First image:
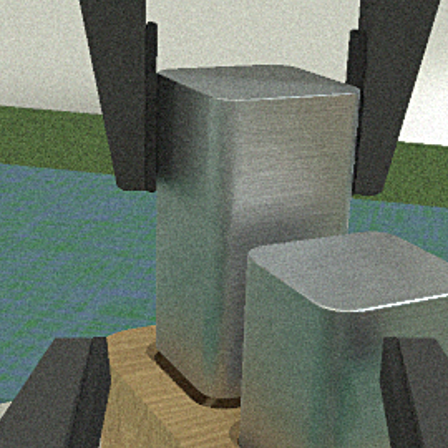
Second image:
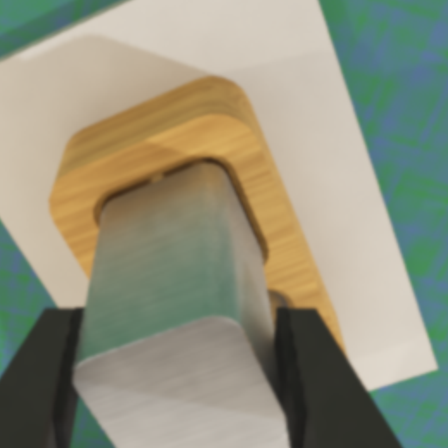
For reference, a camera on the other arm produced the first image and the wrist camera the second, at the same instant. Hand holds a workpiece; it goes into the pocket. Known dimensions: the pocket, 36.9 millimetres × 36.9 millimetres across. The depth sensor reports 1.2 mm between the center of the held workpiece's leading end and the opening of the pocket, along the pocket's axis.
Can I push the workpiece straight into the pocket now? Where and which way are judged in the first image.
Yes. It's lined up and straight, so slide it straight in.
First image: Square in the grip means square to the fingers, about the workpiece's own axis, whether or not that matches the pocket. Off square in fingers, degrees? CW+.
-24°
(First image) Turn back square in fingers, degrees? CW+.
+24°
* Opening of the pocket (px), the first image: x=243, y=361
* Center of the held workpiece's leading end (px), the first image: x=243, y=357
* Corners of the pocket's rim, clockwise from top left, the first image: x=146, y=345, x=271, y=322, x=345, y=379, x=209, y=409
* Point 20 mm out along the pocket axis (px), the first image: x=246, y=287
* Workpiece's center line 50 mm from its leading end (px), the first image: x=253, y=160
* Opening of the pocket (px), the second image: x=182, y=234
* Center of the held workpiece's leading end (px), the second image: x=183, y=236
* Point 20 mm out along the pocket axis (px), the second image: x=182, y=273
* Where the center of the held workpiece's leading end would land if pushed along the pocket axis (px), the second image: x=183, y=234
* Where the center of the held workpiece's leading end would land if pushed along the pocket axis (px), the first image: x=243, y=361
